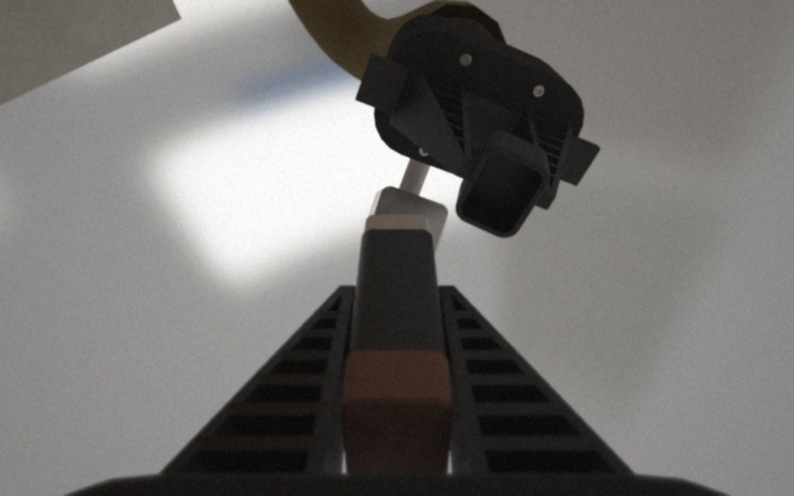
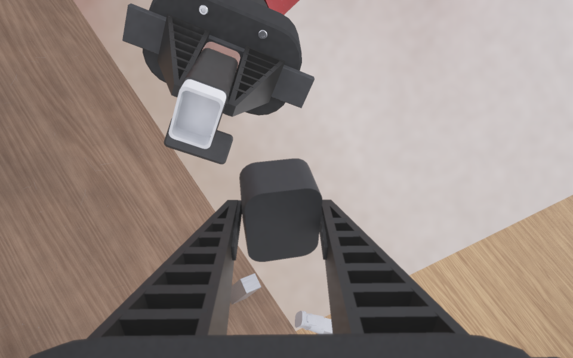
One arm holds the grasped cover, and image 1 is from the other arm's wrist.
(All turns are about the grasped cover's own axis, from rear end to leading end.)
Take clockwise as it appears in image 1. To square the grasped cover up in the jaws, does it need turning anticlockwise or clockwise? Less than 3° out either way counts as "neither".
neither
